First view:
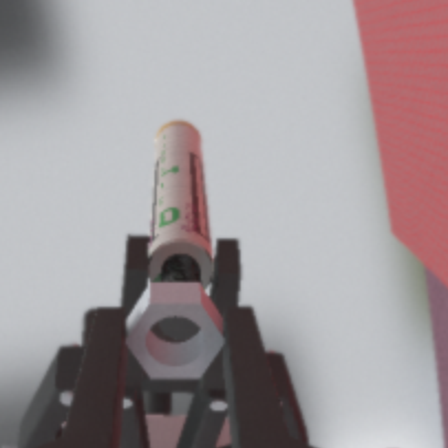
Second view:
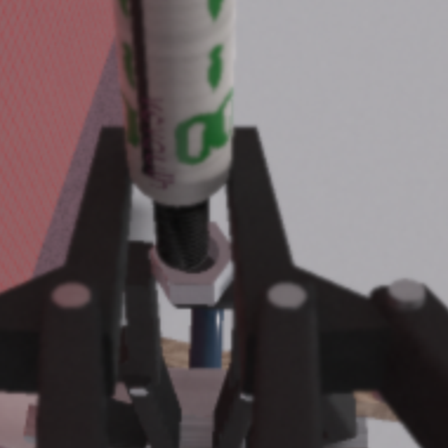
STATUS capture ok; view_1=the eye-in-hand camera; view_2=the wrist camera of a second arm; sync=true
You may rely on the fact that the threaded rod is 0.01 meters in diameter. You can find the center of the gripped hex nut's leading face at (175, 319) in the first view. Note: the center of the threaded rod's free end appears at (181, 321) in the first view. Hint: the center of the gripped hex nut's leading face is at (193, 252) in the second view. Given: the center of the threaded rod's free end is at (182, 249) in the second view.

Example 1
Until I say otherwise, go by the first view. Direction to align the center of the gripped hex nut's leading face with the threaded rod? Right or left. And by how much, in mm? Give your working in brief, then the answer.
Leading end at (175, 319), threaded rod at (181, 321)
Gap along the axis ≈ 18.0 mm
Pushed straight on, it lands at (175, 277)
Its miss has a component of 5.9 px left
Scale that way ≈ 4.67 px/mm
Offset = 5.9 / 4.67 = 1.3 mm
Answer: 1.3 mm right

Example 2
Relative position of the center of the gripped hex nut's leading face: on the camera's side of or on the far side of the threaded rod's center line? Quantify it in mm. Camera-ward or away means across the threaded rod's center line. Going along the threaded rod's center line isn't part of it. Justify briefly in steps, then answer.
Leading end at (175, 319), threaded rod at (181, 321)
Gap along the axis ≈ 18.0 mm
Pushed straight on, it lands at (175, 277)
Its miss has a component of 44.5 px towards the camera
Scale that way ≈ 4.11 px/mm
Offset = 44.5 / 4.11 = 10.8 mm
Answer: 10.8 mm to the camera's side

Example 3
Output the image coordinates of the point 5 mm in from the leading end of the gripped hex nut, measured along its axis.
(175, 332)

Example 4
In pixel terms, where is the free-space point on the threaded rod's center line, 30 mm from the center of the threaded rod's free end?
(182, 400)

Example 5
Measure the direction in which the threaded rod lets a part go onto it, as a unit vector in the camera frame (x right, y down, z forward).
[-0.01, -0.34, 0.94]

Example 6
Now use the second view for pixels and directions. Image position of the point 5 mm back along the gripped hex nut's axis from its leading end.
(193, 264)

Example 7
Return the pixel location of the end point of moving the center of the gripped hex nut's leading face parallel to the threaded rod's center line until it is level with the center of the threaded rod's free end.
(192, 203)

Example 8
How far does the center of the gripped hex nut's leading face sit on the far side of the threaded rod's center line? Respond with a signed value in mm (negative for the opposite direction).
+10.7

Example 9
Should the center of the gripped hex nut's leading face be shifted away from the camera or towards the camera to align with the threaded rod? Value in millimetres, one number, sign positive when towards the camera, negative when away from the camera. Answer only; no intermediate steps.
+10.7
